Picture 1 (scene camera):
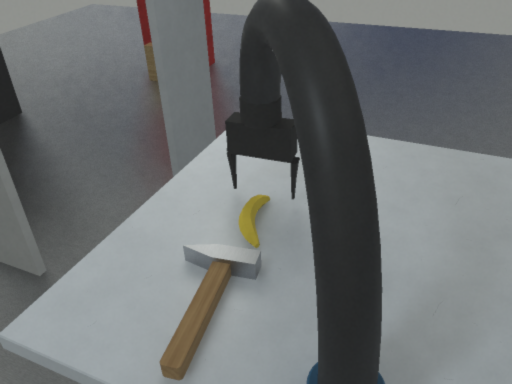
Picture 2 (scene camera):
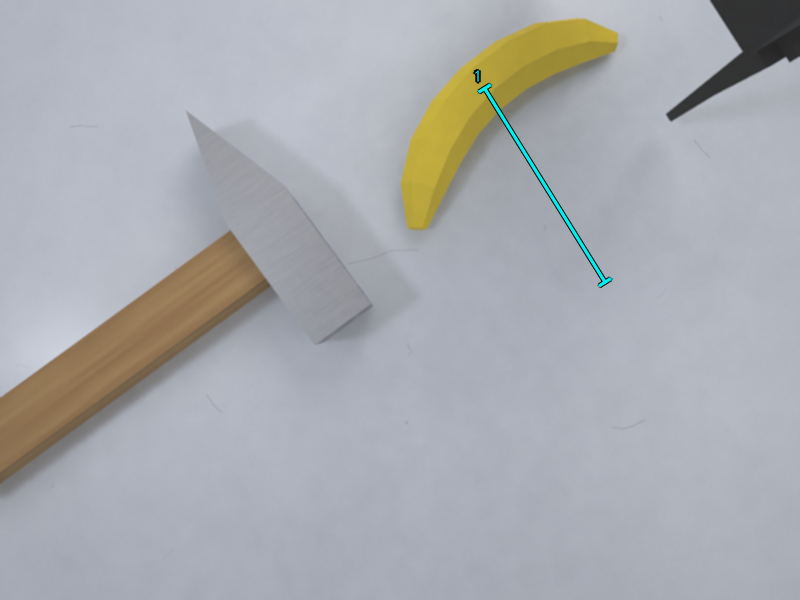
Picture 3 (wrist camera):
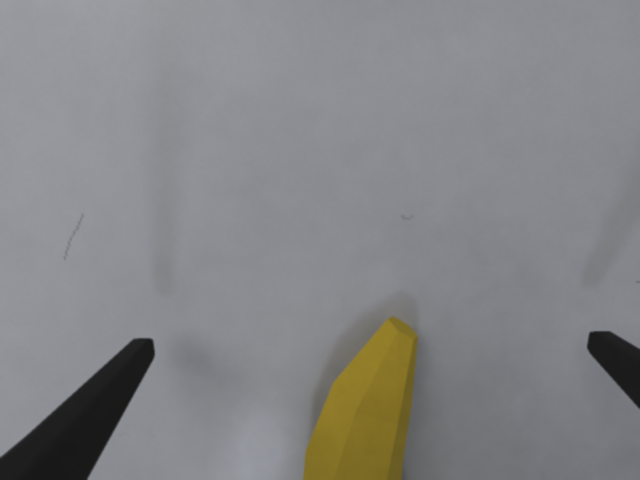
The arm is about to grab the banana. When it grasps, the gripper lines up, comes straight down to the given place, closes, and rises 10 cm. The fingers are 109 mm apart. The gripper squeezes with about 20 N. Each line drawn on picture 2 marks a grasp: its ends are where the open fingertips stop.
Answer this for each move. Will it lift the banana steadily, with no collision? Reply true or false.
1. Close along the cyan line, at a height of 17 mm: false
